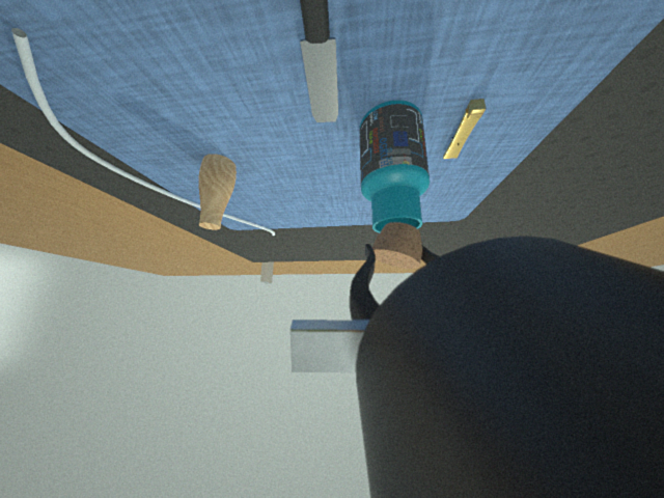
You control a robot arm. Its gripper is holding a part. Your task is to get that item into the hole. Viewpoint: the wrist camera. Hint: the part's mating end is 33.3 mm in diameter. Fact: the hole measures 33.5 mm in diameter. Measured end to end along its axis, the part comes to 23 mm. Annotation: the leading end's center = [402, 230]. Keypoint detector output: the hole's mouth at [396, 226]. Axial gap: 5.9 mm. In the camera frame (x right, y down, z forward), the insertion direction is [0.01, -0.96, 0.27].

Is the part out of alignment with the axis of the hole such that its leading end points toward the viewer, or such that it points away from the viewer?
away
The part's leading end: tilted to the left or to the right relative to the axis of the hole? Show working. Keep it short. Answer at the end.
Leading end at [402, 230]
20 mm back along its center line: [395, 255]
If it were straight, that would be at [404, 257]
The difference has a component of 8.6 px to the left
At about 1.45 px/mm, that's 8.6 / 1.45 = 5.9 mm
Its back end leans asin(5.9 / 20) = 17° that way, so its leading end points to the right
So: right
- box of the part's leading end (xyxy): [384, 222, 420, 238]
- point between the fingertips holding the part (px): [393, 249]
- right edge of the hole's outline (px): [419, 224]
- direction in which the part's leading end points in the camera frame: [0.32, -0.91, 0.26]
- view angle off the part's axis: 66°
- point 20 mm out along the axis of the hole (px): [398, 251]
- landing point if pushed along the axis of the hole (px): [401, 223]
